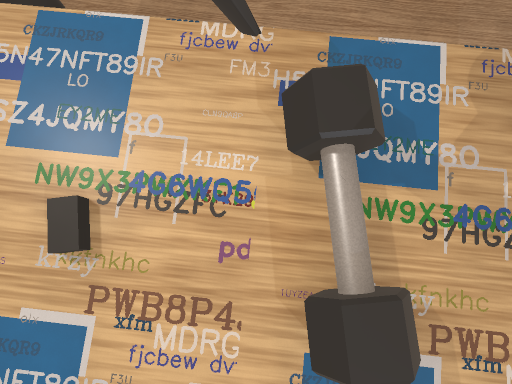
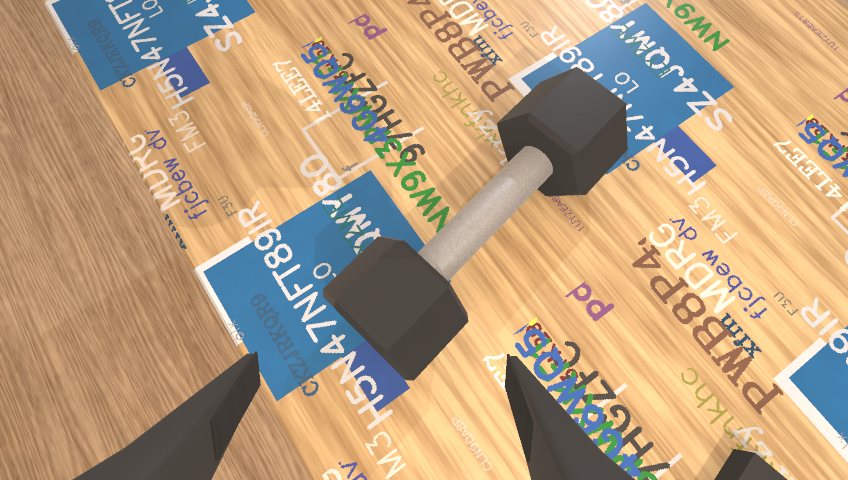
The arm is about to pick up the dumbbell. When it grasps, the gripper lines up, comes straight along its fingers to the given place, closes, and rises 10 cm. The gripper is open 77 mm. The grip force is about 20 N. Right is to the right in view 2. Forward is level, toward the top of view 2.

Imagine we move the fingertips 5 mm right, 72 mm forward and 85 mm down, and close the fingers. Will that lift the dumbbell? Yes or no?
No

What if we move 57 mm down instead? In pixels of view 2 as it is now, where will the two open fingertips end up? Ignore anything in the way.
[302, 374] and [481, 375]

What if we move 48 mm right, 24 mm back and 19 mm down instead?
[414, 445] and [643, 447]

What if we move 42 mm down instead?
[293, 373] and [486, 374]

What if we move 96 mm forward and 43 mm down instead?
[312, 159] and [477, 161]

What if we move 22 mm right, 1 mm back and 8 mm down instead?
[333, 372] and [566, 374]

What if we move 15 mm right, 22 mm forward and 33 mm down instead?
[329, 313] and [524, 315]

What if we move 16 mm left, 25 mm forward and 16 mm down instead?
[235, 299] and [449, 301]
